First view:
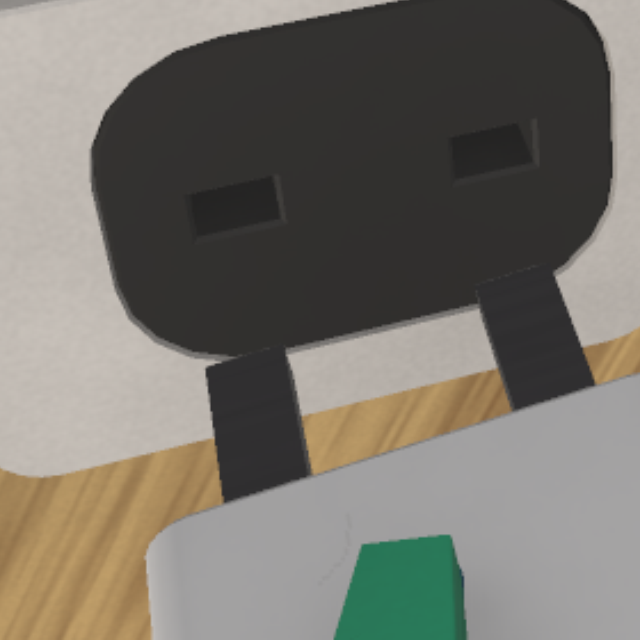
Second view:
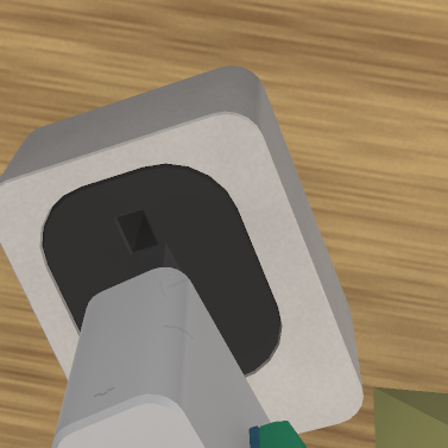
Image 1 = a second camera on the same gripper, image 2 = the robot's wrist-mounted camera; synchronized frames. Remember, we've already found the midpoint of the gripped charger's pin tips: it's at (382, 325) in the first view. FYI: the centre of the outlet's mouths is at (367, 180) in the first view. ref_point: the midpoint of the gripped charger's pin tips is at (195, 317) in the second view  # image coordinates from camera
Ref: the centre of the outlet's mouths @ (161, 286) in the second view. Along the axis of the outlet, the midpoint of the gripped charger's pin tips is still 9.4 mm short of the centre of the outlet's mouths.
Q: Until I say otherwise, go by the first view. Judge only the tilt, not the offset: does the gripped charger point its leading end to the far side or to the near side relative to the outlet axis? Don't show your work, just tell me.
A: Near side
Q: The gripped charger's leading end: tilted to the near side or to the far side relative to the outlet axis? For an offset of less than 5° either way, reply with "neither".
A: neither
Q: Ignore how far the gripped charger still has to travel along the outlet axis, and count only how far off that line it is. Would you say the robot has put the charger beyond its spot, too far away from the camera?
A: Yes
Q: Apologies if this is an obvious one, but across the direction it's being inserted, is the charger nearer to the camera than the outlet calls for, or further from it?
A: further
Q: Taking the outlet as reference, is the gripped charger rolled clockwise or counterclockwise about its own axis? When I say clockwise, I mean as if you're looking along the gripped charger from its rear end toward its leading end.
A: Counterclockwise
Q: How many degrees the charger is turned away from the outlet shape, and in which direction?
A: 6° counterclockwise
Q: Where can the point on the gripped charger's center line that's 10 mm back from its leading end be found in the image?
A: (409, 430)
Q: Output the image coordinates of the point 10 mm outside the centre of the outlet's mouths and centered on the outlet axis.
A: (391, 266)
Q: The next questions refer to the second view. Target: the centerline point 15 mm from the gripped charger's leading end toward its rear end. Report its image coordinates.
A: (192, 384)
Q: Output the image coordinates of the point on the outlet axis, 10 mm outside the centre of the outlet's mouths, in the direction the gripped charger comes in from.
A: (153, 325)
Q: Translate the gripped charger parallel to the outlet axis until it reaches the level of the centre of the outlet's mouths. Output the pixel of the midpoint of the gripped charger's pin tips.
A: (200, 281)
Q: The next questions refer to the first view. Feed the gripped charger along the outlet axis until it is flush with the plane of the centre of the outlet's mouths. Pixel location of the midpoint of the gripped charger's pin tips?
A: (361, 243)
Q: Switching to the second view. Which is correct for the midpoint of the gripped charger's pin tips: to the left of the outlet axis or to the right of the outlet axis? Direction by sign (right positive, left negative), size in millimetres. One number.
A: 6
